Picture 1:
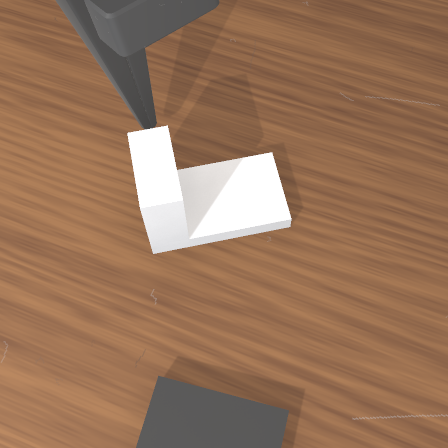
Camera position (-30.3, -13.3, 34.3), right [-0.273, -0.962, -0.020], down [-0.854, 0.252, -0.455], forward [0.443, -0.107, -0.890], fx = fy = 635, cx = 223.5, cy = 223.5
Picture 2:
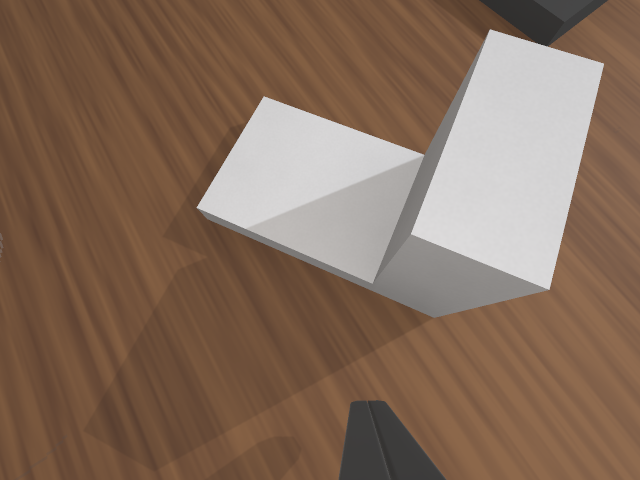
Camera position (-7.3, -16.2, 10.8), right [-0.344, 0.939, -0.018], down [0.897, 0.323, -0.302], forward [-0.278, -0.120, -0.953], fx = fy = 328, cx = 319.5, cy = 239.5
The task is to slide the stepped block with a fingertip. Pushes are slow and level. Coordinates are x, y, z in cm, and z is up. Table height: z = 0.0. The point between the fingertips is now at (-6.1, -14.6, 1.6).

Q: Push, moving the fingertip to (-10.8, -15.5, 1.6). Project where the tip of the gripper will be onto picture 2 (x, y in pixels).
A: (388, 235)

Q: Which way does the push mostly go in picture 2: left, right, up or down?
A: up

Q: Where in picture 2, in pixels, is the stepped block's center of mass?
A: (399, 198)

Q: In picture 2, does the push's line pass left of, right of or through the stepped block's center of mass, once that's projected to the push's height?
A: Through it

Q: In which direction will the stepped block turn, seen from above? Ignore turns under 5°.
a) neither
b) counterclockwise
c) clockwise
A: a

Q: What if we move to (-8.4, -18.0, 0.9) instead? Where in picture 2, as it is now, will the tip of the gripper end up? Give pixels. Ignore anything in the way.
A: (280, 284)

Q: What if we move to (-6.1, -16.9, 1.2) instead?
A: (286, 375)
